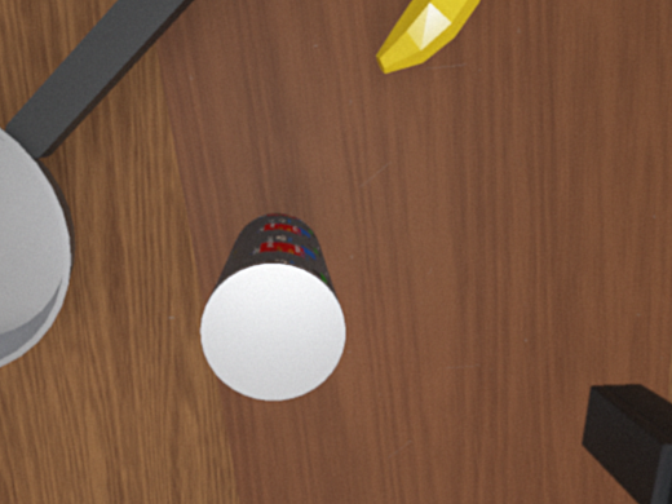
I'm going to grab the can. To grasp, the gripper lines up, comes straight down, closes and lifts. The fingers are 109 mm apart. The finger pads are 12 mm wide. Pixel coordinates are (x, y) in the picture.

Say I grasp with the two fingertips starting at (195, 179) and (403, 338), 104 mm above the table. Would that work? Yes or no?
No
